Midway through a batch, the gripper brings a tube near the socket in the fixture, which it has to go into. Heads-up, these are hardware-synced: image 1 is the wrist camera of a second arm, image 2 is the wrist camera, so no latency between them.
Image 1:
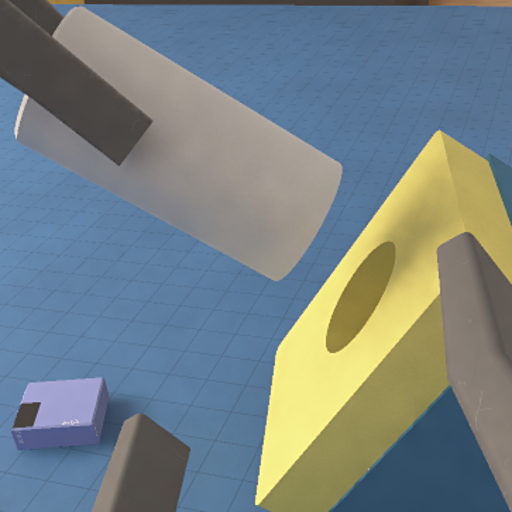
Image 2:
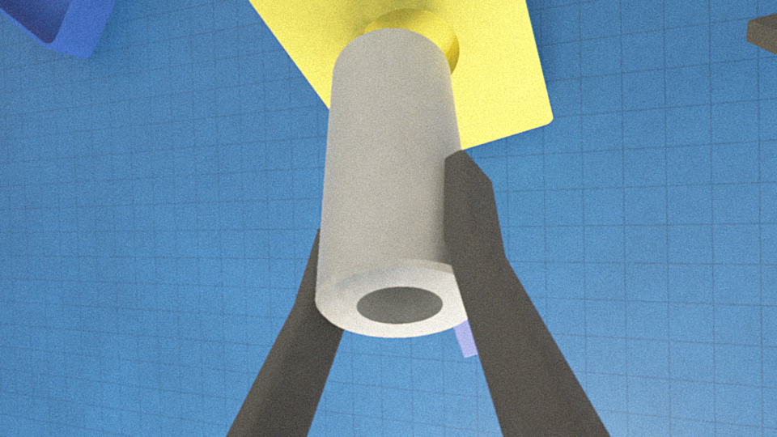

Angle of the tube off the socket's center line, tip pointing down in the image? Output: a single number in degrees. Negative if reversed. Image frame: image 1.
0

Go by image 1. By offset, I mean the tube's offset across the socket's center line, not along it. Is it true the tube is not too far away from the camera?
Yes

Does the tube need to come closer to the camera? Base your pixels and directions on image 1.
No.
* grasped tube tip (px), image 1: [305, 222]
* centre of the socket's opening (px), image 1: [359, 297]
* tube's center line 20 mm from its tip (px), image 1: [242, 186]
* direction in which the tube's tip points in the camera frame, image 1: [0.86, 0.43, 0.28]
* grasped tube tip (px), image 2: [391, 81]
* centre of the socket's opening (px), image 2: [407, 56]
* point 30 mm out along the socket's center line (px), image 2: [410, 114]
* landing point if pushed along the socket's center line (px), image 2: [390, 32]
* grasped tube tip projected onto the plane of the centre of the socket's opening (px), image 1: [381, 265]
